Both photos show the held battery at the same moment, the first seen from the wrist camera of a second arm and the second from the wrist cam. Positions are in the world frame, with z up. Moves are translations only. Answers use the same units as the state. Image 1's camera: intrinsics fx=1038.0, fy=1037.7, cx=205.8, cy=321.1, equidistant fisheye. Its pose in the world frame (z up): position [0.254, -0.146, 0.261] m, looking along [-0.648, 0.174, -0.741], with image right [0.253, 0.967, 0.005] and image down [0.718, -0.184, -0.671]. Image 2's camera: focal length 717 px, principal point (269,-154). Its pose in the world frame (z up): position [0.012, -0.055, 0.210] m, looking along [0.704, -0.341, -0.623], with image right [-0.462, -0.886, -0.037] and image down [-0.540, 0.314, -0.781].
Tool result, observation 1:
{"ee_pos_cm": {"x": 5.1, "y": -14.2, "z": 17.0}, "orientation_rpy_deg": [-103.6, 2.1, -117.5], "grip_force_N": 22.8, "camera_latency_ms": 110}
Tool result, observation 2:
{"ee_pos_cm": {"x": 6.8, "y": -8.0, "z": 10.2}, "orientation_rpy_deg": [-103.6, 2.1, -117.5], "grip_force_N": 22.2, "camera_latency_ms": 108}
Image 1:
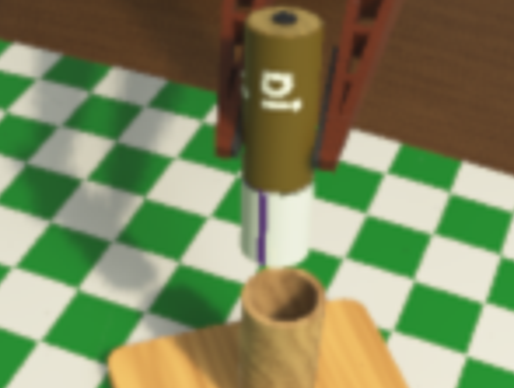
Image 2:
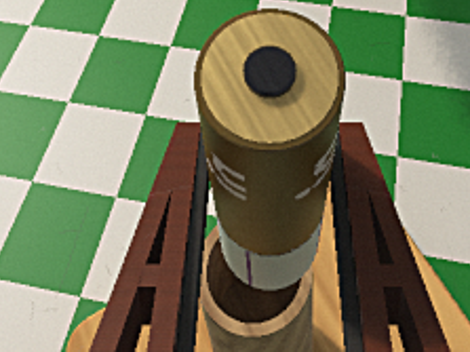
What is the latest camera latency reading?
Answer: 108 ms
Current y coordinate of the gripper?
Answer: -8.0
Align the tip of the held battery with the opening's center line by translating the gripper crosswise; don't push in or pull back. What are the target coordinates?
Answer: {"x": 7.0, "y": -7.7, "z": 10.2}
